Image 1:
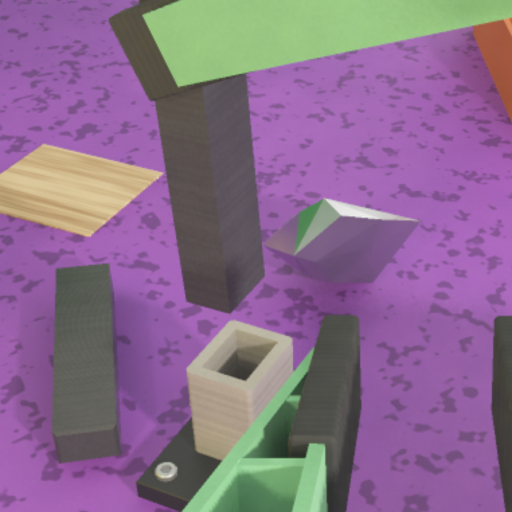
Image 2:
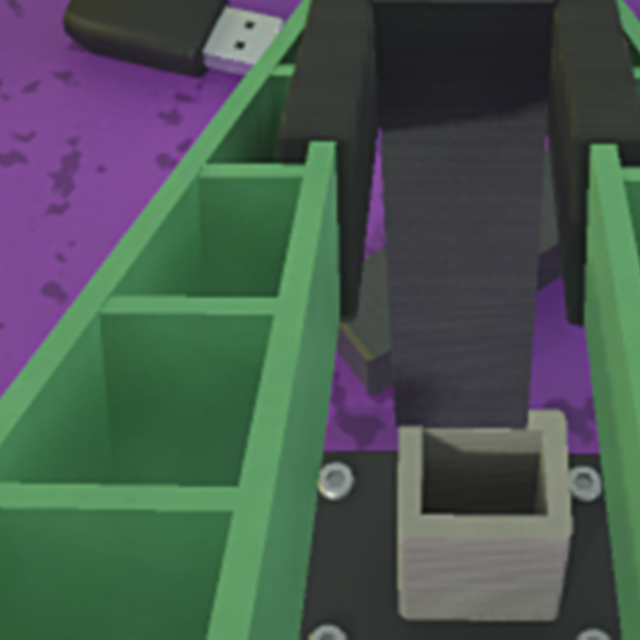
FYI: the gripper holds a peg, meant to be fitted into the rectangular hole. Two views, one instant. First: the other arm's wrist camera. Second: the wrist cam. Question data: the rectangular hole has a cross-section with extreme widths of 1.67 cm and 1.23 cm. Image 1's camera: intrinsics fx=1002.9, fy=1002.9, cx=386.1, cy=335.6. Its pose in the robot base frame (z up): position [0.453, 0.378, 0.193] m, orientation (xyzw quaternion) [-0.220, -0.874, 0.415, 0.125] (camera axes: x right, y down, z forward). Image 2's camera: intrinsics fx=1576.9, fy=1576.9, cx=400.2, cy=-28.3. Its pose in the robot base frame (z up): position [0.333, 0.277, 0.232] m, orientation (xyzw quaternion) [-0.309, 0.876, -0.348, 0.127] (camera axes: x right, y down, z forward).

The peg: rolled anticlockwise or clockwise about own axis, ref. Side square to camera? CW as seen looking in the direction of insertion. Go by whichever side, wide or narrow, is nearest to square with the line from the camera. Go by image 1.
clockwise
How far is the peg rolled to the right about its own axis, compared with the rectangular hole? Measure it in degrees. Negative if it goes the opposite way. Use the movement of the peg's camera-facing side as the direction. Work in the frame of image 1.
-1
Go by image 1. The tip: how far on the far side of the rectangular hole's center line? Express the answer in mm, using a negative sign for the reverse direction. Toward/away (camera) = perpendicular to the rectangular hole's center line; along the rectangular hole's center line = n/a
-2.6
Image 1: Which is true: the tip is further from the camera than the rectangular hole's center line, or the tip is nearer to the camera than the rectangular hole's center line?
nearer
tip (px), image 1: [226, 292]
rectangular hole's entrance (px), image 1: [240, 354]
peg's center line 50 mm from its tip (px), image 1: [201, 91]
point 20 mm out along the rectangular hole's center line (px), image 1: [235, 288]
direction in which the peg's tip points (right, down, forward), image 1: [0.00, 0.78, 0.63]
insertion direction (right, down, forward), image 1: [-0.04, 0.78, 0.62]
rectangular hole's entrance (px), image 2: [483, 471]
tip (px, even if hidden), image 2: [461, 390]
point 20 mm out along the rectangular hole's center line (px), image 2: [488, 398]
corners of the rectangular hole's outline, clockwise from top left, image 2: [421, 428], [544, 430], [548, 516], [420, 515]
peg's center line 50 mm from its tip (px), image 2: [462, 132]
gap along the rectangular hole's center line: 21.2 mm
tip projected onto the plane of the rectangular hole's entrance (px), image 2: [458, 468]
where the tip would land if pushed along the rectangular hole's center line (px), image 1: [232, 361]
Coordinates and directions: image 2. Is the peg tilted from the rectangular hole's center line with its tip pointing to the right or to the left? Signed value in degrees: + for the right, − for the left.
1
